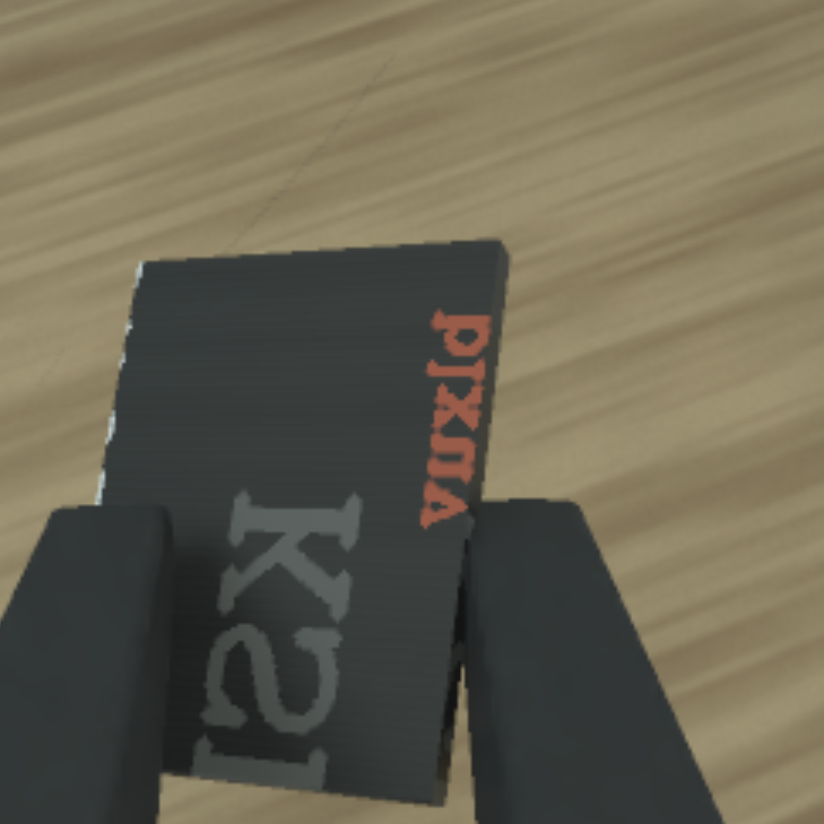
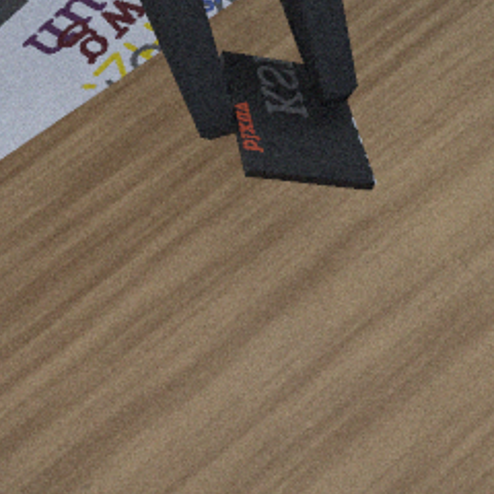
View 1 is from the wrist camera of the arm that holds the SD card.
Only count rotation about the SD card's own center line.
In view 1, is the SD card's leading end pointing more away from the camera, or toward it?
away
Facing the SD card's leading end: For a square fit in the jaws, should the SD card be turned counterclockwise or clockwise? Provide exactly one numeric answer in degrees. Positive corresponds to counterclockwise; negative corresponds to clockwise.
23
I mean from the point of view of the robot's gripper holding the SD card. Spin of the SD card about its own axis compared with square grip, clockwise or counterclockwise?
counterclockwise
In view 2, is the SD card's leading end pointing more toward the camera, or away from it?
toward
